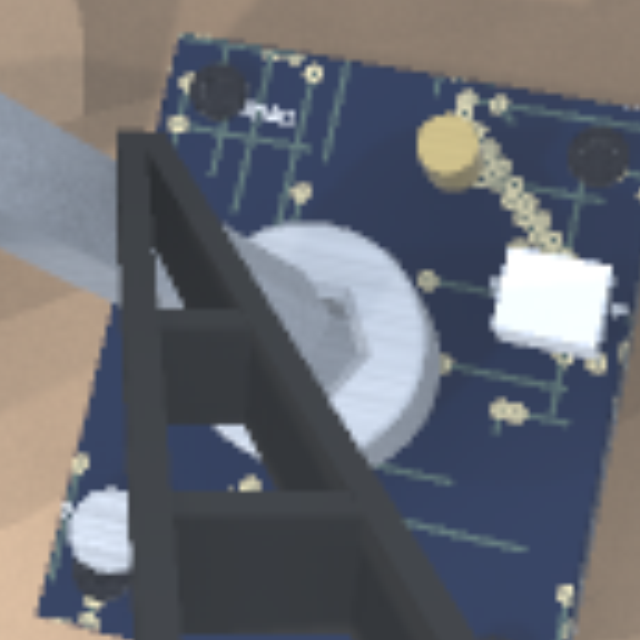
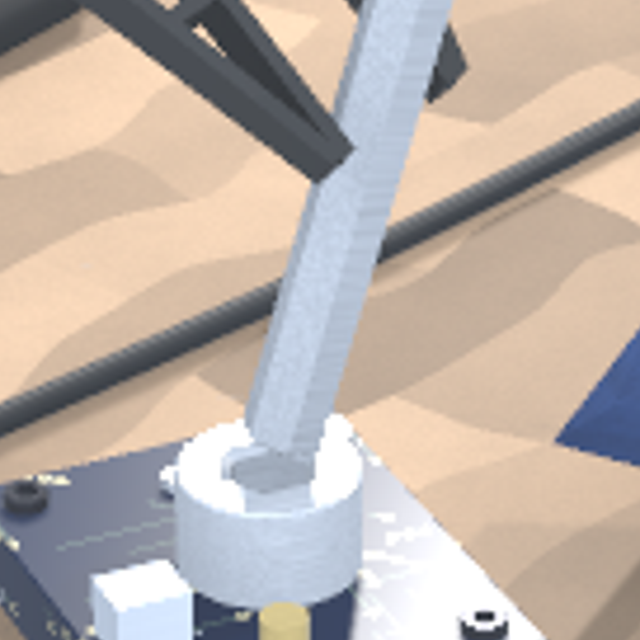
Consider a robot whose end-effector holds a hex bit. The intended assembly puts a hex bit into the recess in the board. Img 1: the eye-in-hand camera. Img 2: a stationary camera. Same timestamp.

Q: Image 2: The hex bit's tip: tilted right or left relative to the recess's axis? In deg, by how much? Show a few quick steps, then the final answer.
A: Tip at (279, 439)
50 mm back along its center line: (399, 30)
If it were straight, that would be at (273, 35)
The difference has a component of 126.7 px right
At about 9.37 px/mm, that's 126.7 / 9.37 = 13.5 mm
Its rear end leans asin(13.5 / 50) = 16° that way, so its tip points left
Answer: left, 16 degrees

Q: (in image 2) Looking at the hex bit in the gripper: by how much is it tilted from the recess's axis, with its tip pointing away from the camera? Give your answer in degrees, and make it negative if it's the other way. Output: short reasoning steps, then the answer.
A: If it were straight, the hex bit would be seen about 59° from end-on
It's seen about 66° from end-on
Its rear end leans 66 - 59 = 7° away from the camera, so its tip points toward the camera
Answer: -7

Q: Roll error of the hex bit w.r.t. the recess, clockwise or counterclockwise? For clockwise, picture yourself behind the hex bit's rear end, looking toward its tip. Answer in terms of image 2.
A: counterclockwise
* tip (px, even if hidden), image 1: (283, 323)
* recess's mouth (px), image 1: (301, 340)
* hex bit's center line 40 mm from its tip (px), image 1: (33, 189)
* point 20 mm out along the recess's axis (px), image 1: (259, 297)
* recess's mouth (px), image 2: (268, 465)
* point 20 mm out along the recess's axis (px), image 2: (265, 310)
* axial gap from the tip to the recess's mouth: 3.4 mm
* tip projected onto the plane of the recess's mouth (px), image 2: (280, 465)
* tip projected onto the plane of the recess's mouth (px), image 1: (289, 330)
